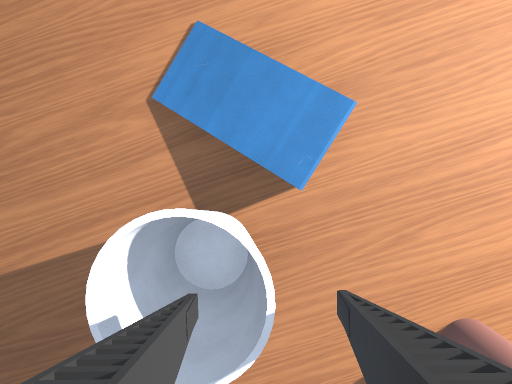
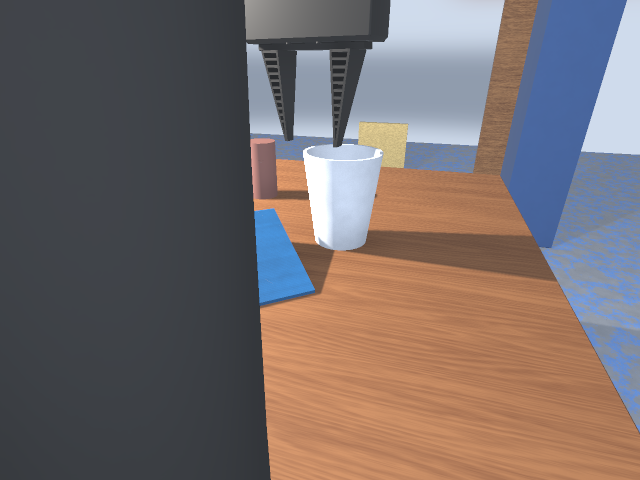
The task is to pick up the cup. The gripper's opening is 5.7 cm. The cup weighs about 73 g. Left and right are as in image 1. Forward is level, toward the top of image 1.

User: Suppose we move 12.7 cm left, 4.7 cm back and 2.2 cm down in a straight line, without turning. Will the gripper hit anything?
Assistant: Yes
